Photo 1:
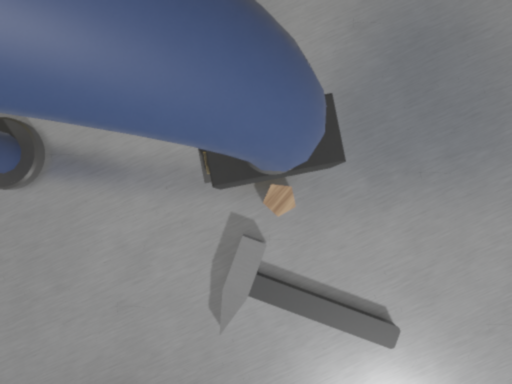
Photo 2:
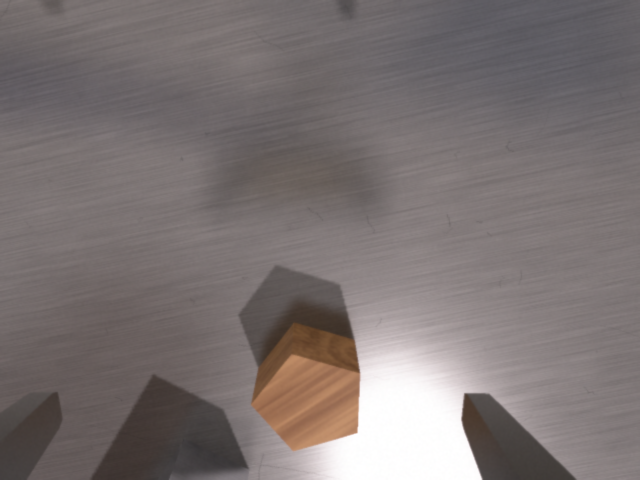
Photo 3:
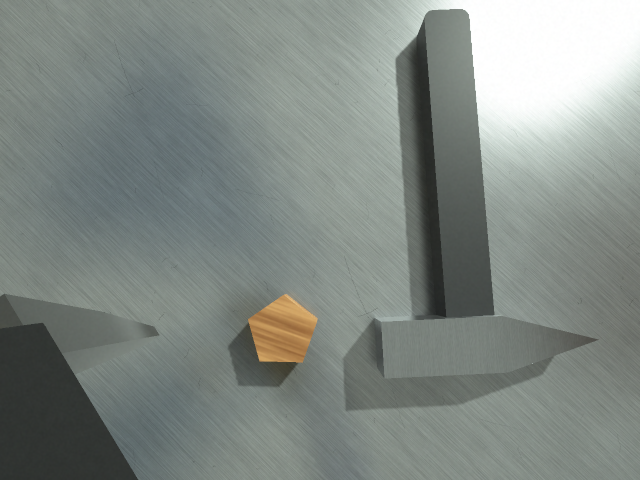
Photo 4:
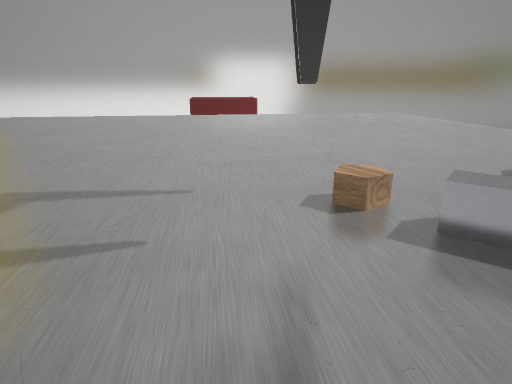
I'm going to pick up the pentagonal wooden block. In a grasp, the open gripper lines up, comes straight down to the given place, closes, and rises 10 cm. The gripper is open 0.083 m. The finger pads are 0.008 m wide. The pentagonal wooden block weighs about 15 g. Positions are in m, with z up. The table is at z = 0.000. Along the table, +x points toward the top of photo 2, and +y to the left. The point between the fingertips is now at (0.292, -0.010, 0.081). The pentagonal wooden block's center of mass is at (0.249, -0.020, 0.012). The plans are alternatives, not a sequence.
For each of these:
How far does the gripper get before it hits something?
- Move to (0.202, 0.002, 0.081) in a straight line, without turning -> All the way
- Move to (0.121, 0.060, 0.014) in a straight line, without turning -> About 0.170 m
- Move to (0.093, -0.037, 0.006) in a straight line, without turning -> About 0.166 m
